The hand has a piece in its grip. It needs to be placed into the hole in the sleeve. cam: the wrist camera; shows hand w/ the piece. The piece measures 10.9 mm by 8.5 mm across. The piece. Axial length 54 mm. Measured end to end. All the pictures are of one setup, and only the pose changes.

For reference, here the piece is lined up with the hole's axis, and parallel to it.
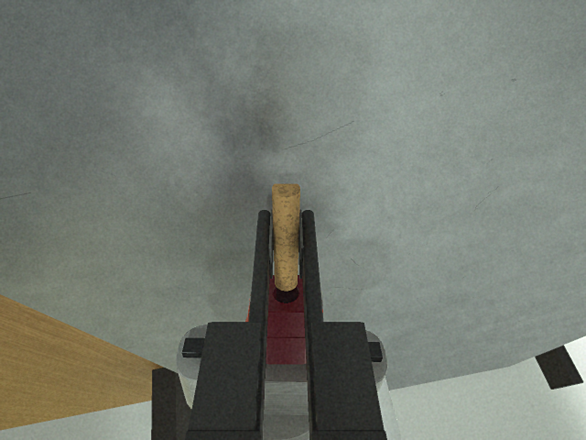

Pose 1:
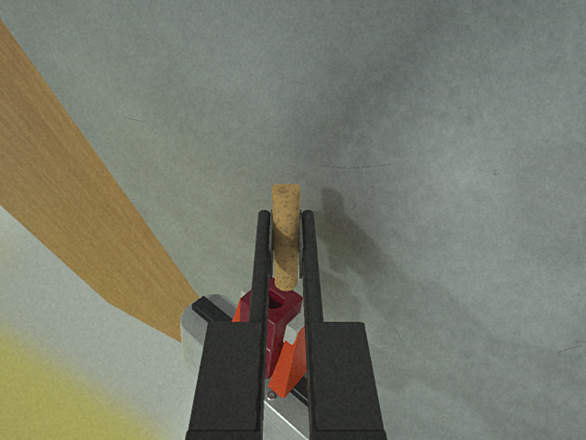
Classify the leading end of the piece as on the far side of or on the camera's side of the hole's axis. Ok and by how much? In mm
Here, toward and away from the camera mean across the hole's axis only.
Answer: 1 mm to the far side

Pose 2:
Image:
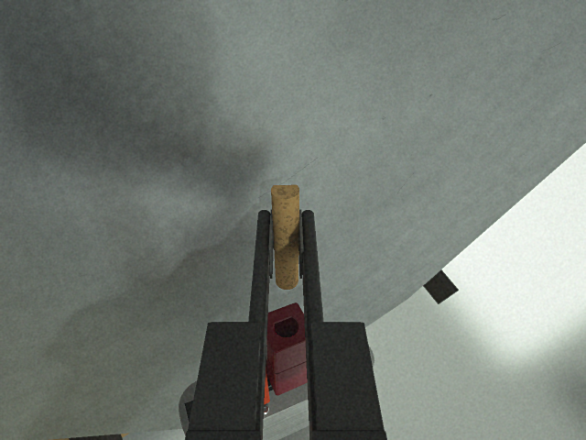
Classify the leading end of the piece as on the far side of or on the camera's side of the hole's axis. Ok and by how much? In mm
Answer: 8 mm to the far side

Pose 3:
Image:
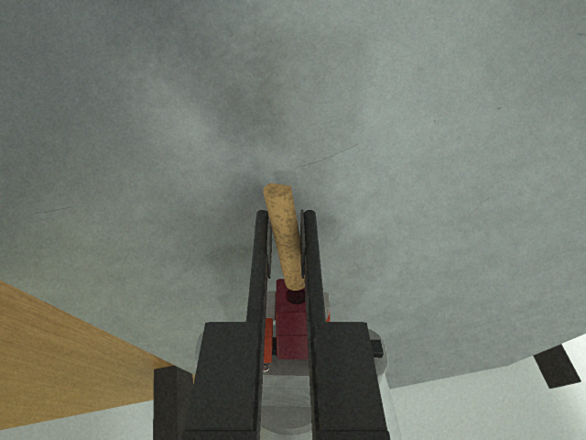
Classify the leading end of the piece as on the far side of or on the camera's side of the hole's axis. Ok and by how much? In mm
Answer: 13 mm to the camera's side

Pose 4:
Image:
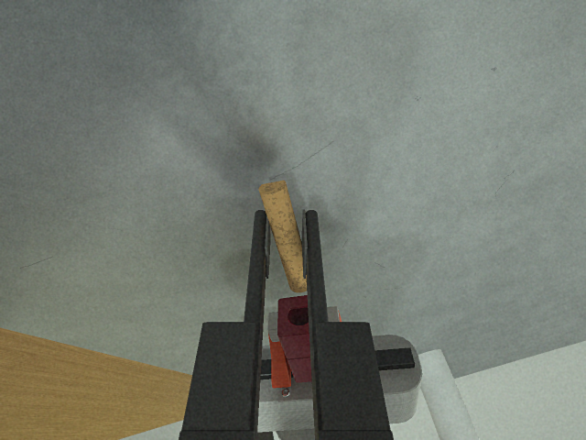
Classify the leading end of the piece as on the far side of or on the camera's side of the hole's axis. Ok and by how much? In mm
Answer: 2 mm to the far side

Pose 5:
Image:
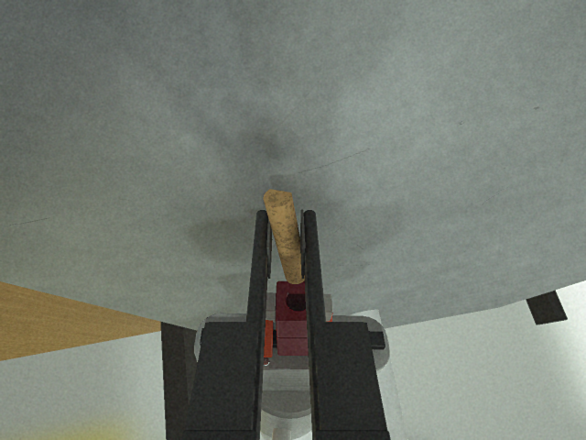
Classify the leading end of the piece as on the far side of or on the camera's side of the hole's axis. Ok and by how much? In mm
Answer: 3 mm to the far side

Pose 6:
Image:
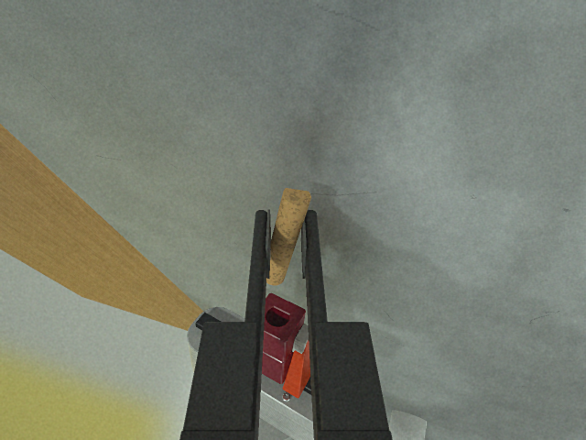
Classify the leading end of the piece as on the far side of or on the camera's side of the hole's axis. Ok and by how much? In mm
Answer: 3 mm to the far side

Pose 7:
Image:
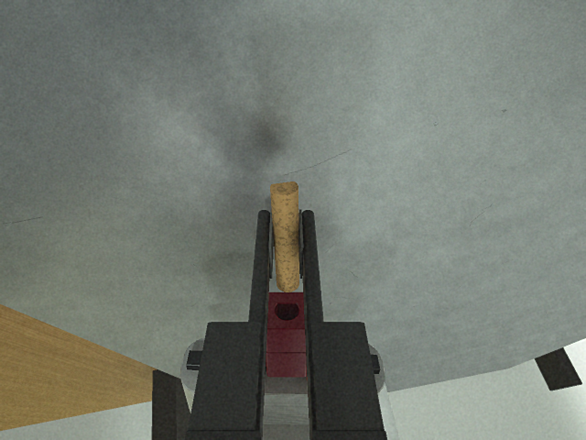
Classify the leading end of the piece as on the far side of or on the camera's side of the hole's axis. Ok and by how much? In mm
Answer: 0 mm
